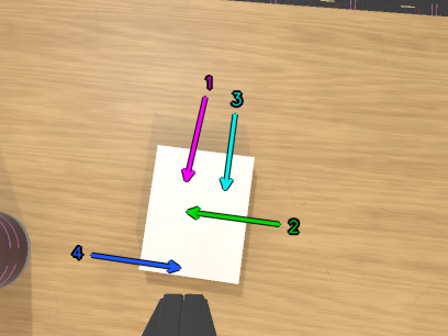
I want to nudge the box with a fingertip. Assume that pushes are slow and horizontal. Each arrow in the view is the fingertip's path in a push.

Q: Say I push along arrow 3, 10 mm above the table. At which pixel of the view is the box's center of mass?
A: (197, 213)

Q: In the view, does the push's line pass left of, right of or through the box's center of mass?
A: Right of it

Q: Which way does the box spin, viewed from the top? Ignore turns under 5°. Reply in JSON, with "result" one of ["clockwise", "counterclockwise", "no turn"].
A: {"result": "clockwise"}
